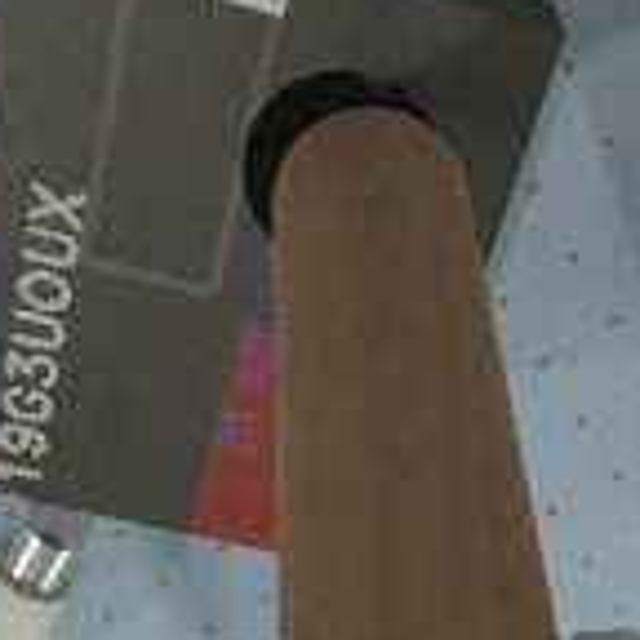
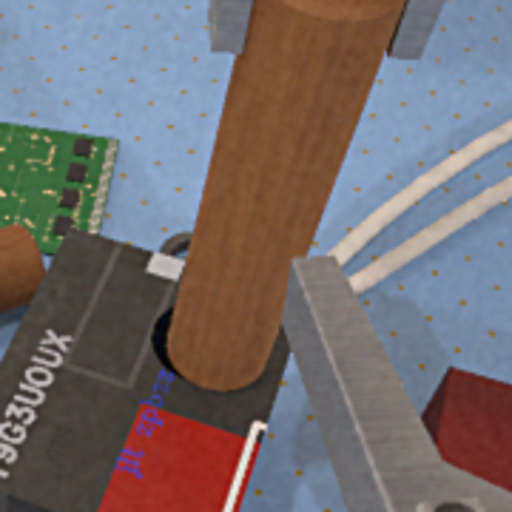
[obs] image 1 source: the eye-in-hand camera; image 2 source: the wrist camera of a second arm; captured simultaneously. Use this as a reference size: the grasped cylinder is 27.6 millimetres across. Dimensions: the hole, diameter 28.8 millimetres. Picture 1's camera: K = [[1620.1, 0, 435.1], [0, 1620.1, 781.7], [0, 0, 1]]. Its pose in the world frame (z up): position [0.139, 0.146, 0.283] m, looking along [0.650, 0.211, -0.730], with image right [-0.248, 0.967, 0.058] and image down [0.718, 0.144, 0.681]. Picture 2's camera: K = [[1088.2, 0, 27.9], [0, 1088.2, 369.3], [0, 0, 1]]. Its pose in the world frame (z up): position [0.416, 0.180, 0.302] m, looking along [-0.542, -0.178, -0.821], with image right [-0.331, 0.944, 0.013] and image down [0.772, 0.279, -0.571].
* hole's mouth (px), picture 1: [344, 174]
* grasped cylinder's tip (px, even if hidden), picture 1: [370, 200]
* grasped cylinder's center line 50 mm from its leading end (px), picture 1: [390, 385]
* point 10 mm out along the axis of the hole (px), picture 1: [345, 204]
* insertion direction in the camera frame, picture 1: [-0.06, -0.68, 0.73]
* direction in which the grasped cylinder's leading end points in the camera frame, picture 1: [-0.08, -0.70, 0.71]
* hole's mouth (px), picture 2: [202, 341]
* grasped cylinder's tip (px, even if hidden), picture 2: [216, 351]
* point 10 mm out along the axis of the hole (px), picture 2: [207, 319]
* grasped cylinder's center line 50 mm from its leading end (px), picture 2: [252, 233]
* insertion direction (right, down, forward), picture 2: [-0.01, 0.57, 0.82]
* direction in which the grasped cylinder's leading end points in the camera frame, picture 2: [-0.03, 0.54, 0.84]
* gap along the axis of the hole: 0.6 mm
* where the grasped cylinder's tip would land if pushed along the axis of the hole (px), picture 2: [215, 352]
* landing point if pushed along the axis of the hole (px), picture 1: [370, 198]
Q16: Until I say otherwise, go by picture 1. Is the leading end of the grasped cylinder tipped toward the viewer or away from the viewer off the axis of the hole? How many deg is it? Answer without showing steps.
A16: toward, 2°
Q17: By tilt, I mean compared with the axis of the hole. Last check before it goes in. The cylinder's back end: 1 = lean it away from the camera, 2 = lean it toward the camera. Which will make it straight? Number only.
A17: 2
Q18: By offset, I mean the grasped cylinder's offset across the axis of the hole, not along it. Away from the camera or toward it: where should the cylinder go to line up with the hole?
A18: Toward it
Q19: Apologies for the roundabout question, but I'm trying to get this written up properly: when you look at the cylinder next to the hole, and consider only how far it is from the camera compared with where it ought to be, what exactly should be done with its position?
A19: Move it closer to the camera
